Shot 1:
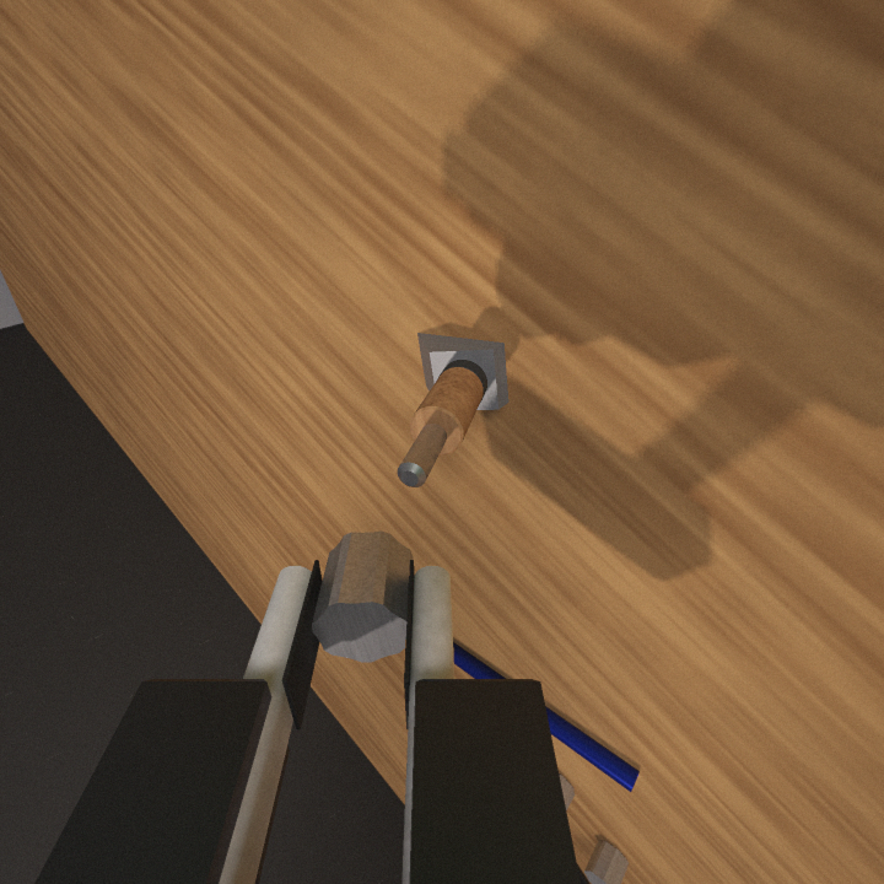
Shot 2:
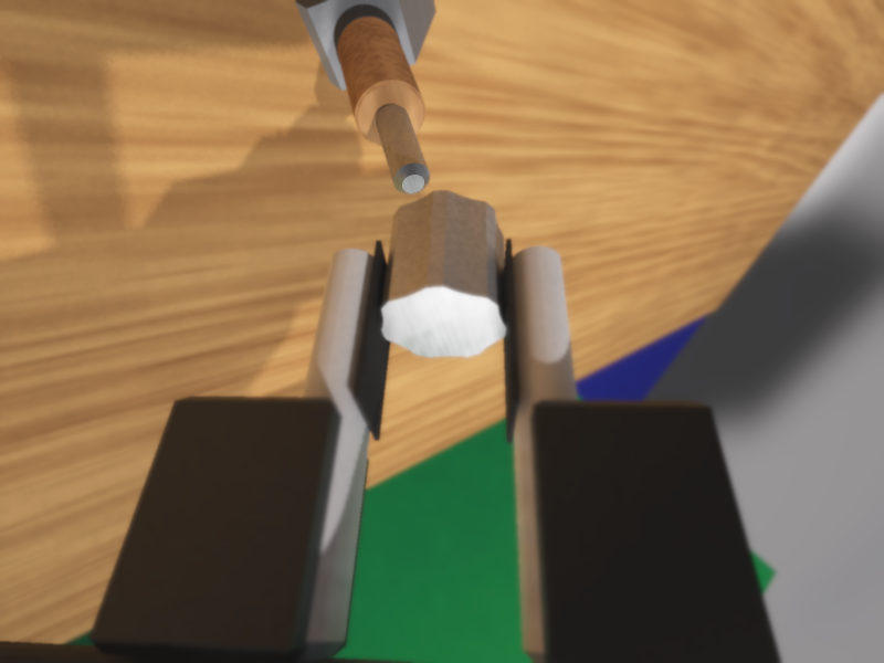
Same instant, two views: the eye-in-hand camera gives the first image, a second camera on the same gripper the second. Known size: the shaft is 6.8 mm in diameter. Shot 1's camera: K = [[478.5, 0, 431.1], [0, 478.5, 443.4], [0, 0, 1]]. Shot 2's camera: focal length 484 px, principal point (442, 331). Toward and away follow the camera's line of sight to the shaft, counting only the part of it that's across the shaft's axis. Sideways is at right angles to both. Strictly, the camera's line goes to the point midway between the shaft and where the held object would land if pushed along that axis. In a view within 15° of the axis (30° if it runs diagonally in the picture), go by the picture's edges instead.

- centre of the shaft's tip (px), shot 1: (409, 478)
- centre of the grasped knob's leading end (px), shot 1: (371, 559)
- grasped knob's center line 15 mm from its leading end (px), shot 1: (362, 625)
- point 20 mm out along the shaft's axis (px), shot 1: (375, 539)
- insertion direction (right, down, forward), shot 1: [0.29, -0.51, 0.81]
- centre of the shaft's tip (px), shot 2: (413, 184)
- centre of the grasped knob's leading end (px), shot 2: (446, 232)
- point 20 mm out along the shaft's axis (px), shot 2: (440, 267)
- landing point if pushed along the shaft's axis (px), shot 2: (417, 151)
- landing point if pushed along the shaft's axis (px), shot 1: (403, 500)
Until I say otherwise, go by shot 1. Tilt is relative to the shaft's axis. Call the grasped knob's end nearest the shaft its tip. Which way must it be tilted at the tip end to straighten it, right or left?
right
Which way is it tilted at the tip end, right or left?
left
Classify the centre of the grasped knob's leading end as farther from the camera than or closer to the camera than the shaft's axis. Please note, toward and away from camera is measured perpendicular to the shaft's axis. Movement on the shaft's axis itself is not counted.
farther
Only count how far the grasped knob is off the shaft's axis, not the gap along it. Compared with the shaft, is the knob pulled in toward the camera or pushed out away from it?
Pushed out
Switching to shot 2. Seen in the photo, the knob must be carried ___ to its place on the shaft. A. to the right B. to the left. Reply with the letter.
B
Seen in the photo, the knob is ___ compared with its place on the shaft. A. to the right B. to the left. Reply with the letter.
A
